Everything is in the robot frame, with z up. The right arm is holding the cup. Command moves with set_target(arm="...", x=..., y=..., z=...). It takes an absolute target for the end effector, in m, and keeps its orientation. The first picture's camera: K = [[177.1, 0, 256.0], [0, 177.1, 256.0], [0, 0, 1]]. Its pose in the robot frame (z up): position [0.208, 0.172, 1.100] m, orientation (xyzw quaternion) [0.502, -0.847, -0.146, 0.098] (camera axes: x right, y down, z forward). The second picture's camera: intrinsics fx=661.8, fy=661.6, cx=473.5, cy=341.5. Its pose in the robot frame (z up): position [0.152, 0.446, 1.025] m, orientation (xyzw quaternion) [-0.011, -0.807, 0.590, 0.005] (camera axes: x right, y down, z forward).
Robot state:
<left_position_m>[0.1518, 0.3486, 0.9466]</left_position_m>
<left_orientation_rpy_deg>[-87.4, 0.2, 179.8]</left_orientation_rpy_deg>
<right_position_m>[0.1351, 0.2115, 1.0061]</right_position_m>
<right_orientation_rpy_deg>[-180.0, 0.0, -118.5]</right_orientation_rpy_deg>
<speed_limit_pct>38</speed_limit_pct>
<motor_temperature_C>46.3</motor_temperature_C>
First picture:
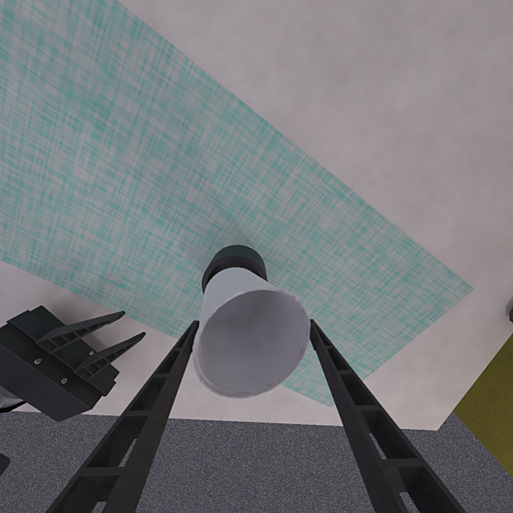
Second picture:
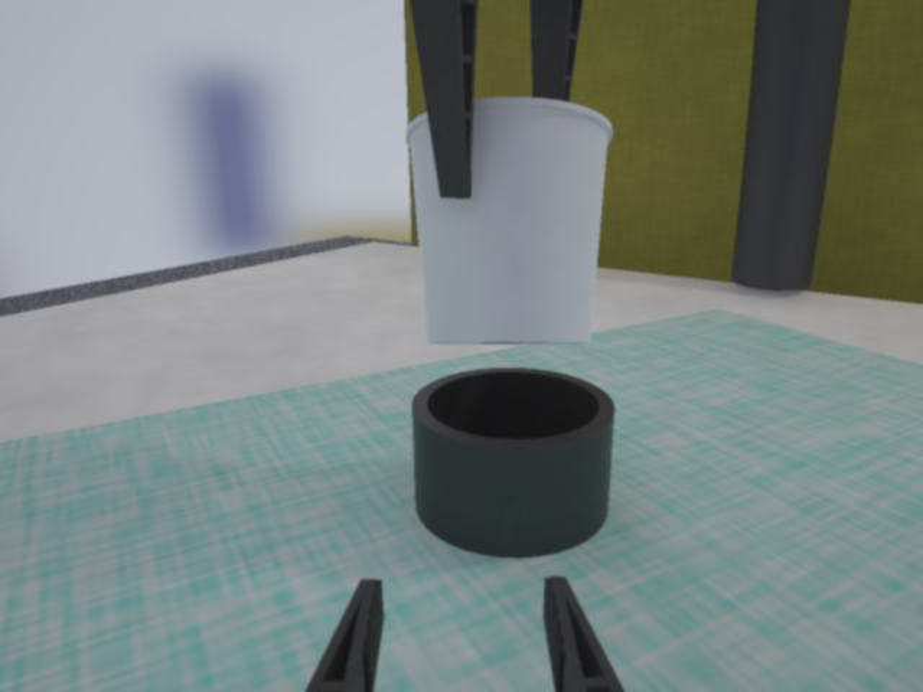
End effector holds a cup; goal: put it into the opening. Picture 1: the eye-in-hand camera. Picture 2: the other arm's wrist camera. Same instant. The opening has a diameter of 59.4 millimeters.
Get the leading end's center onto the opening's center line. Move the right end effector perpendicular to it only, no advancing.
set_target(arm="right", x=0.1336, y=0.2139, z=1.0061)
